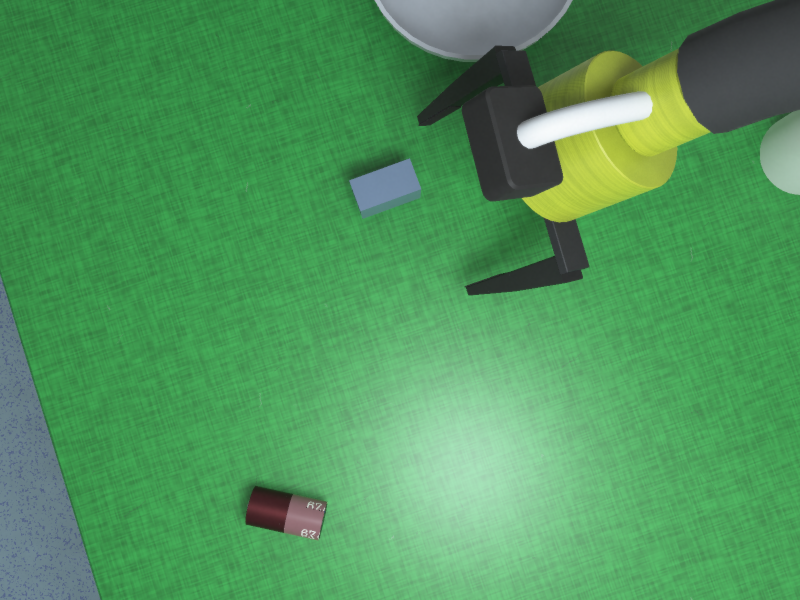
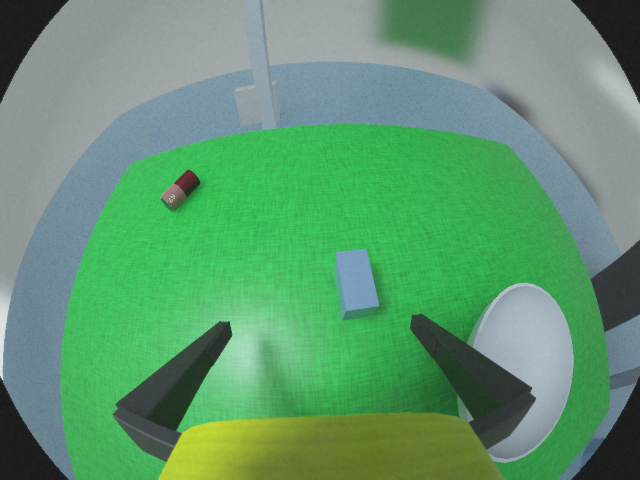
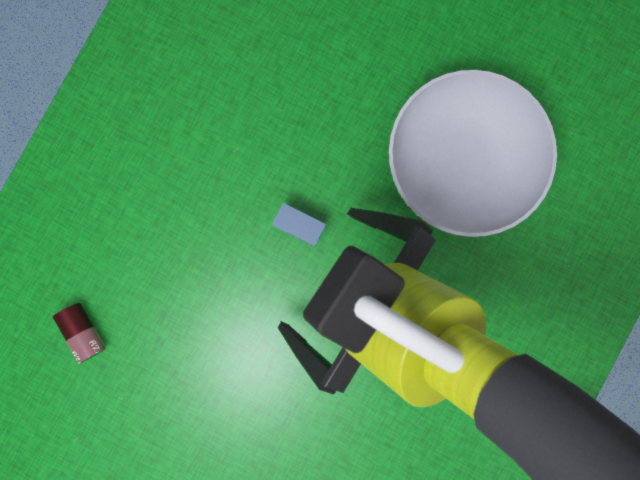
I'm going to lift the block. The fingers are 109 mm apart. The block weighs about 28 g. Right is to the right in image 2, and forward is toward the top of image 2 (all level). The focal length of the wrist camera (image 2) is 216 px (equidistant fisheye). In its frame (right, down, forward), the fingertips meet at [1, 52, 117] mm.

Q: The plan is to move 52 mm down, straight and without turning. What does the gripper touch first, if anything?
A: The table
